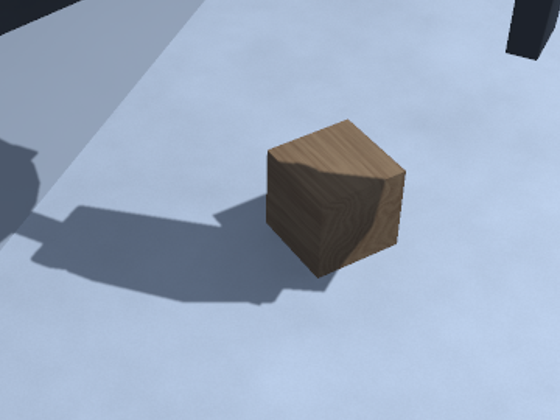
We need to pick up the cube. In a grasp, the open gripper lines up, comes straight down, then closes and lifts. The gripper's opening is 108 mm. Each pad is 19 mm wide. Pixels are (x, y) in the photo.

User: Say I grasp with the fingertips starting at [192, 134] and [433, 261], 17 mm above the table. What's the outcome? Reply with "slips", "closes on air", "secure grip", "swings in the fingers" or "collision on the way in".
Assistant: secure grip
